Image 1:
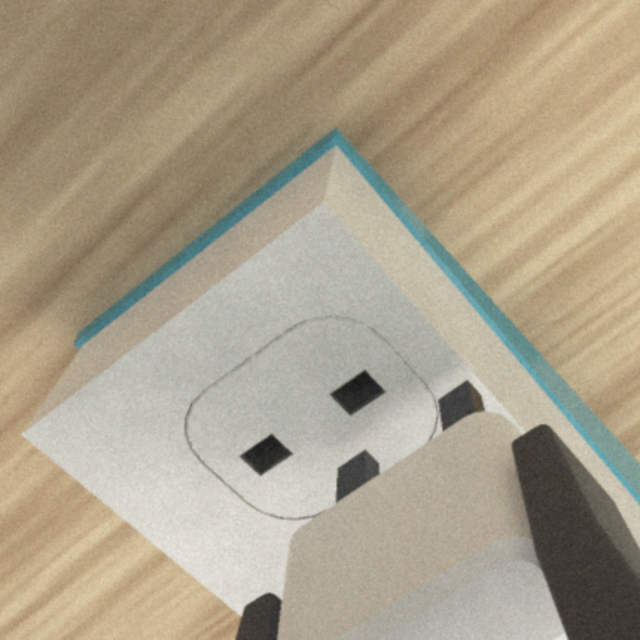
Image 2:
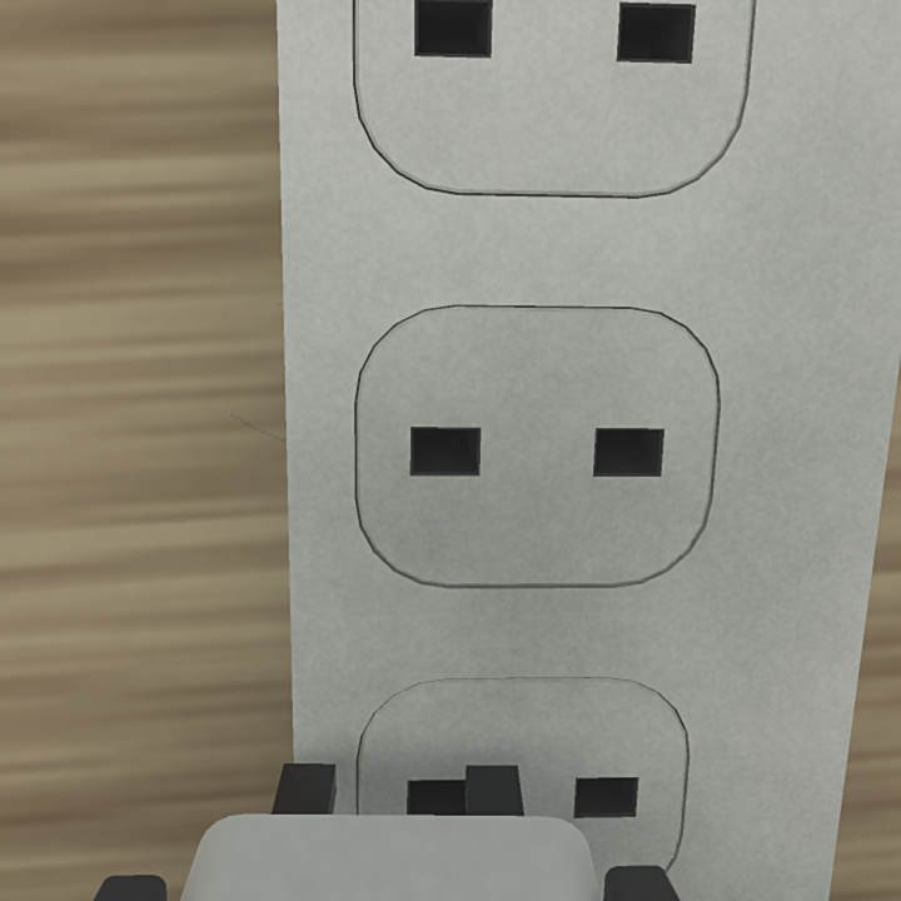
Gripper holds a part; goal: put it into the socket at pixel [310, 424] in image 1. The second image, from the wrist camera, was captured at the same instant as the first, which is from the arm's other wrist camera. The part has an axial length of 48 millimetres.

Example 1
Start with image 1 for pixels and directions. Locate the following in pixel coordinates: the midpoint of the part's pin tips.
(407, 430)
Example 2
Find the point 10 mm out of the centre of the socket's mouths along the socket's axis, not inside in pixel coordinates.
(305, 459)
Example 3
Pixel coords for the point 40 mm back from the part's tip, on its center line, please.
(423, 611)
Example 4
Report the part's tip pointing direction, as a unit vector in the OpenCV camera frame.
[-0.03, -0.41, 0.91]
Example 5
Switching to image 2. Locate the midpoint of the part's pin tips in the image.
(401, 776)
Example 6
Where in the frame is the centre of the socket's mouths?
(522, 798)
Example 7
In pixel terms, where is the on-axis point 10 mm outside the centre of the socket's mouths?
(532, 845)
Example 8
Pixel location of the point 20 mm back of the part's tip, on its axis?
(395, 882)
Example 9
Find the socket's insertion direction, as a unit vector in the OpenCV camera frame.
[-0.06, -0.27, 0.96]
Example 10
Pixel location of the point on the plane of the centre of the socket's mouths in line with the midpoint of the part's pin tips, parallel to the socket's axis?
(400, 746)
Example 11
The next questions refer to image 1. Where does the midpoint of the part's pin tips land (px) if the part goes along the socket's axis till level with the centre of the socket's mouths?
(407, 407)
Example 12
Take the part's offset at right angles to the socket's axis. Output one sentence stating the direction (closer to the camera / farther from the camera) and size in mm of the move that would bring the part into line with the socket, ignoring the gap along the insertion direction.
Move it 5 mm farther from the camera.
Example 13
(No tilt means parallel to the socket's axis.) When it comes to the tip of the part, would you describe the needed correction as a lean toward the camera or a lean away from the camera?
Toward
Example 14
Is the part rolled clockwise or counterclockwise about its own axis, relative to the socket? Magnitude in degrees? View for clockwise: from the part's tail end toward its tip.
0°
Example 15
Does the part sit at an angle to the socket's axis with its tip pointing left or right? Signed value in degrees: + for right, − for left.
-2
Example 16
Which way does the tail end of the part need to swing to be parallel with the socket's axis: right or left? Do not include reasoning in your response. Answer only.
left
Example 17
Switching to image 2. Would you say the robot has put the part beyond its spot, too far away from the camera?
No
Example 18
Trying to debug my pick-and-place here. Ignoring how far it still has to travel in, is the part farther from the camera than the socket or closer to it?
Closer
